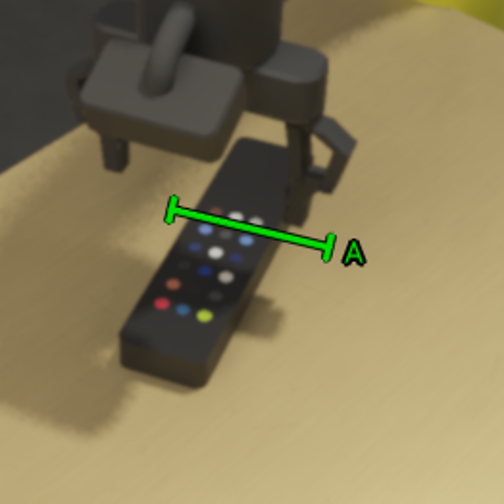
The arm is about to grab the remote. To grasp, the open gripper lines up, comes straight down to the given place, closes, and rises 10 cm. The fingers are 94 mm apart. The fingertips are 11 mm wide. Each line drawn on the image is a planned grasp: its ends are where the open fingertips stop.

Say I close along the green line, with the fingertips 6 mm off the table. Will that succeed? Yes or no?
Yes
